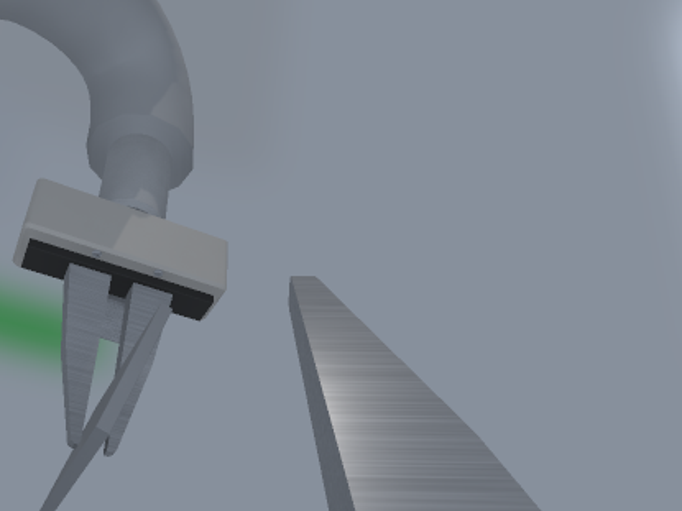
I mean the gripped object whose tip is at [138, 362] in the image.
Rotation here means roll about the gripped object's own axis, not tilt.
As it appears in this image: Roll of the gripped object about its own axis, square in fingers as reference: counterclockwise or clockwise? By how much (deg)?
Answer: Clockwise, 17°
